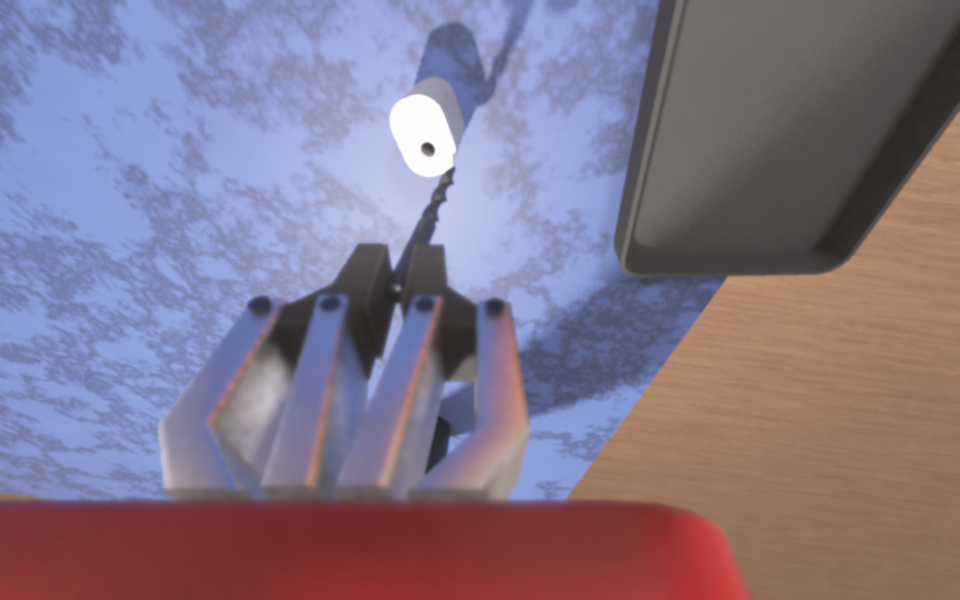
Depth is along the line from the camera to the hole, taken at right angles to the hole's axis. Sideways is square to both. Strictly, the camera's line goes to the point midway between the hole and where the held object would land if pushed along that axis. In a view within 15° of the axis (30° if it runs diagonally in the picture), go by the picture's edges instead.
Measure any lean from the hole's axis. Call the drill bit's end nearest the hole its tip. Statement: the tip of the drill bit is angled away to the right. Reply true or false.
true

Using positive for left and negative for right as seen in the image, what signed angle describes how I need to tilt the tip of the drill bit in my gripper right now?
2°

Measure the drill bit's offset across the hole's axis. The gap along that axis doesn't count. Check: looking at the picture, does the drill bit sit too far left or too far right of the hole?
Too far right

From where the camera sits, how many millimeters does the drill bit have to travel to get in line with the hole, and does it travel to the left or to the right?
13 mm, to the left

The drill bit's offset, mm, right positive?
13 mm

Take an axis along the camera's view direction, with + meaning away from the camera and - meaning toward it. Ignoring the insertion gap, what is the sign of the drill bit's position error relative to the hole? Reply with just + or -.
+

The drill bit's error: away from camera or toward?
Away from the camera.
